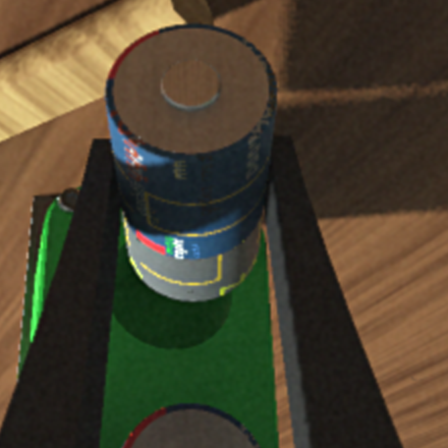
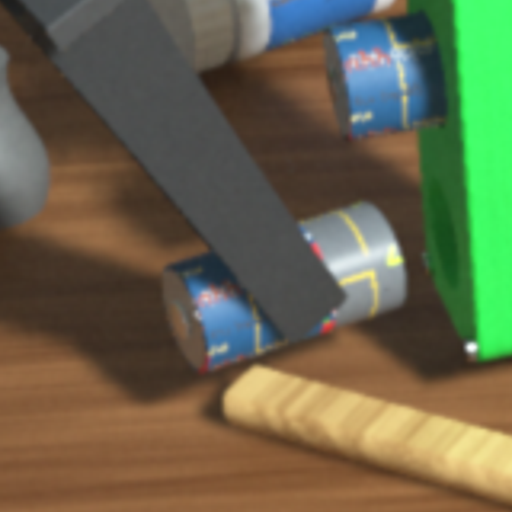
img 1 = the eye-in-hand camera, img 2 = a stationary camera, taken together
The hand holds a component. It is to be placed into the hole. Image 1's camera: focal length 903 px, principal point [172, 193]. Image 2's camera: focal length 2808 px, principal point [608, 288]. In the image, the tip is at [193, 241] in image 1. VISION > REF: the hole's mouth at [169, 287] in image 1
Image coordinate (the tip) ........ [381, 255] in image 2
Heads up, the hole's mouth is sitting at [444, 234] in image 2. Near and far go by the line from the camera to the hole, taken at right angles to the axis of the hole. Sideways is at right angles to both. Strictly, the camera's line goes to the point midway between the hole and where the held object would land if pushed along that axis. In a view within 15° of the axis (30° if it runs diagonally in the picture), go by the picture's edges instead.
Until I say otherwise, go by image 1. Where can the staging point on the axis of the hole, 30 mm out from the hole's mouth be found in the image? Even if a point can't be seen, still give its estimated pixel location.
[201, 219]
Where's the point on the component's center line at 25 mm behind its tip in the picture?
[192, 175]
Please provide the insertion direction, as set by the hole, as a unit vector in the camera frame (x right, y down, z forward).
[-0.20, 0.50, 0.84]
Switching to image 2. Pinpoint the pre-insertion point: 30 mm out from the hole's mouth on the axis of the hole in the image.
[319, 258]
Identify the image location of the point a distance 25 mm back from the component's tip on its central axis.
[284, 286]
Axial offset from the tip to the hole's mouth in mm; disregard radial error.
15 mm
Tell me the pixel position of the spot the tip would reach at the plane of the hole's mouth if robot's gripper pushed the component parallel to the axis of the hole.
[443, 243]
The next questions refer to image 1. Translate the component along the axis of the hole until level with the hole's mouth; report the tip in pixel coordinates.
[178, 273]
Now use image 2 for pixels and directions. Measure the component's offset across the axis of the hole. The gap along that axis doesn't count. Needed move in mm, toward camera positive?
3 mm
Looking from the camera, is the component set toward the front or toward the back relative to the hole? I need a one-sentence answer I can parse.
It is set toward the back.
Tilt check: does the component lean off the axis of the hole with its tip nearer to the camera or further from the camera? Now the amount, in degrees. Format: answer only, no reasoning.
11 deg further
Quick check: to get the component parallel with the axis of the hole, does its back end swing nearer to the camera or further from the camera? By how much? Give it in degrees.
11 deg further
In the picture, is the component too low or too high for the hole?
It's too low in the picture.
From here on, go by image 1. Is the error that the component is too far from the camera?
Yes
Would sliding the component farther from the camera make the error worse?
Yes
